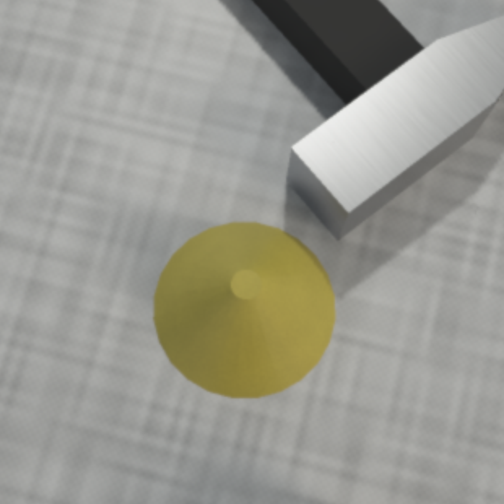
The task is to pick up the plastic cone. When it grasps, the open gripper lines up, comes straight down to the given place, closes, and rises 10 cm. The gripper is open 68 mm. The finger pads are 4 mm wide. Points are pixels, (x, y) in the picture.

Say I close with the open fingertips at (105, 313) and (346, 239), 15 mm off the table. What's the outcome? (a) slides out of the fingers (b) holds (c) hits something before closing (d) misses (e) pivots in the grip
a
